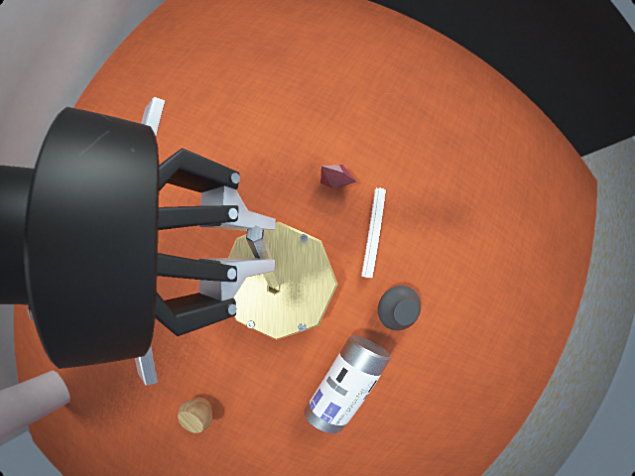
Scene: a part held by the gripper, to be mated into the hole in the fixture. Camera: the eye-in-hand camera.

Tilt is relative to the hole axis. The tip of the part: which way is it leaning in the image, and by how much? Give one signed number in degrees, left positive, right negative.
2.3°

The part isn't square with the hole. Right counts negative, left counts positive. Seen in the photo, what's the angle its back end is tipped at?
-2.3°

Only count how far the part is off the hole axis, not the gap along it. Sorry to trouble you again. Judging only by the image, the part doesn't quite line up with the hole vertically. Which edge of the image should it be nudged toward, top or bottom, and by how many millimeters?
Bottom, 5.4 mm

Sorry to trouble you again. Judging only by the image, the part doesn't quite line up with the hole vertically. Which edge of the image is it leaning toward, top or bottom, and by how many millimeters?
Top, 5.4 mm

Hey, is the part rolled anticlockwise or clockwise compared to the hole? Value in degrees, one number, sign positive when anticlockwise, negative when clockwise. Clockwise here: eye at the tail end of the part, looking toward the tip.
0.3

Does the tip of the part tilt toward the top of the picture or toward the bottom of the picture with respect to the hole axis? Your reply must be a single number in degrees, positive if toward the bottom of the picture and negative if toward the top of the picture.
21.8

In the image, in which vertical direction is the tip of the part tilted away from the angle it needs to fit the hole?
Down
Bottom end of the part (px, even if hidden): [273, 283]
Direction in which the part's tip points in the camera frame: [-0.07, 0.43, 0.90]

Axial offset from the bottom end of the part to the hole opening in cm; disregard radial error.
Can't tell exactly from nearly end-on: roughly 0.40 to 2.50 cm. A look from the side would help.
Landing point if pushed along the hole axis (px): [274, 281]
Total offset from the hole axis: 0.55 cm
